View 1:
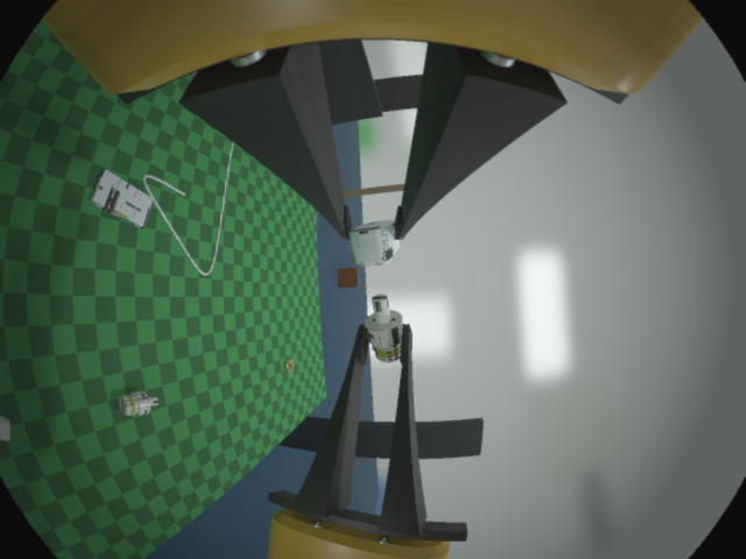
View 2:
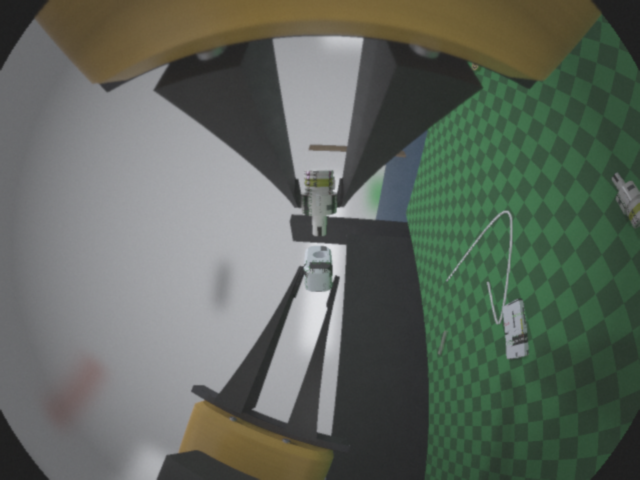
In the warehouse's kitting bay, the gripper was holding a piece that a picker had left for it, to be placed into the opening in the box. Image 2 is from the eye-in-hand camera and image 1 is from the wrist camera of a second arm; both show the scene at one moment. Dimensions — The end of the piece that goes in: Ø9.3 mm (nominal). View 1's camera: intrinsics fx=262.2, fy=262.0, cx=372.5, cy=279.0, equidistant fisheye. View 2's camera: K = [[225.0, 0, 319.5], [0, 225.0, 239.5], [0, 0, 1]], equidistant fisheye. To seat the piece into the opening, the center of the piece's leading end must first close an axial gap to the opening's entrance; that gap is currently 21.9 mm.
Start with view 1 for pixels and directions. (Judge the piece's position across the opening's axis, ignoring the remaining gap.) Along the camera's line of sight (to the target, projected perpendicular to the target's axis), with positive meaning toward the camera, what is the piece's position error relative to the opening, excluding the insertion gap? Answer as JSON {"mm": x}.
{"mm": 9.9}
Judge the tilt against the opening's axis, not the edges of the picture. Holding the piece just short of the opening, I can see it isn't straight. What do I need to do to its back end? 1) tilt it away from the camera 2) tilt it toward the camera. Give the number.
2
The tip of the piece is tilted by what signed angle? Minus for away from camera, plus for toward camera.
+5°
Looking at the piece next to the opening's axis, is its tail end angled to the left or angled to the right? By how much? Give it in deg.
2° right
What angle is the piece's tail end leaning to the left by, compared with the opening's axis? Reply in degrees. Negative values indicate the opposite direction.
-2
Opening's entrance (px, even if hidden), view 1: [378, 256]
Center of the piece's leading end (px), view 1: [379, 297]
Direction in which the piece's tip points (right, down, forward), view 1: [-0.18, -0.90, -0.40]
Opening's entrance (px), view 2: [319, 254]
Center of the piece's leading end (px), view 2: [319, 233]
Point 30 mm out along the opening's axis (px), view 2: [319, 217]
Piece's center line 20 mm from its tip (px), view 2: [319, 204]
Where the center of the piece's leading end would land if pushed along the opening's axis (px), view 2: [319, 261]
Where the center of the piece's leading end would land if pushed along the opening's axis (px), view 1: [373, 261]
